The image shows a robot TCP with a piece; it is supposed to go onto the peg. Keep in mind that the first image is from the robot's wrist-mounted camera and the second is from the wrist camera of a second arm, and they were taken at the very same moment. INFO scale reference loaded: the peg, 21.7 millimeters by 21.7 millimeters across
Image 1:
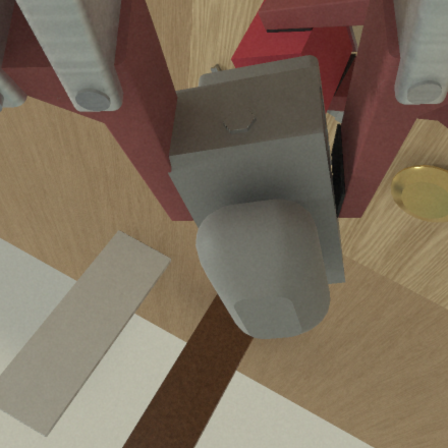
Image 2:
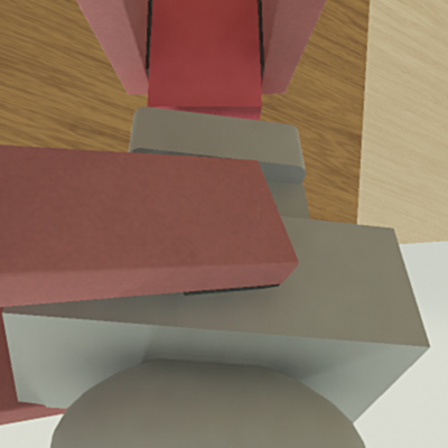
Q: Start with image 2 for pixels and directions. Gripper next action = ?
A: Tilt the piece's rear end 22.6° further from the camera, pivoting on its leading end. Twist it 10.6° anticlockwise, as seen from its rear end. Then guide it straight on.
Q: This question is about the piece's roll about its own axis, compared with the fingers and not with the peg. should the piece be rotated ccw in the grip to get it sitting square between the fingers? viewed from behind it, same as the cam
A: no
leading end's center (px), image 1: (267, 110)
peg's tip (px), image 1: (278, 87)
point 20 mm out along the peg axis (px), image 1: (252, 141)
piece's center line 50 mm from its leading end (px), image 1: (269, 268)
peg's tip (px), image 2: (205, 128)
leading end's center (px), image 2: (205, 170)
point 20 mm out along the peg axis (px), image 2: (205, 225)
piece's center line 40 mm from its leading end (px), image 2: (205, 378)
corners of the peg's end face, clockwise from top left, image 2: (147, 106), (262, 106), (254, 147), (158, 148)
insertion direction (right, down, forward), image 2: [0.01, -0.91, 0.42]
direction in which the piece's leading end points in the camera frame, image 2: [0.00, -0.67, 0.74]
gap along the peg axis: 9.0 mm
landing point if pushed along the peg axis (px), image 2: (205, 128)
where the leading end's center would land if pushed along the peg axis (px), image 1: (279, 87)
